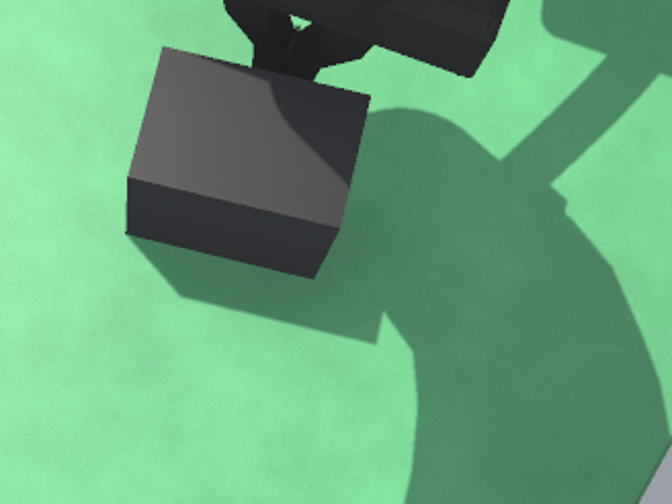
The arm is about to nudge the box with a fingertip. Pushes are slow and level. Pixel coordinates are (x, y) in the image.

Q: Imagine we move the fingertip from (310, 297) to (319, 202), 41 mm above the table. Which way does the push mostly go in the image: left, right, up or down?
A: up

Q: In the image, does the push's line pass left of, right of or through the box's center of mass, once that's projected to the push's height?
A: Right of it

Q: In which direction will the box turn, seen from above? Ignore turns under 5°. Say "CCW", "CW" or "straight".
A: CCW
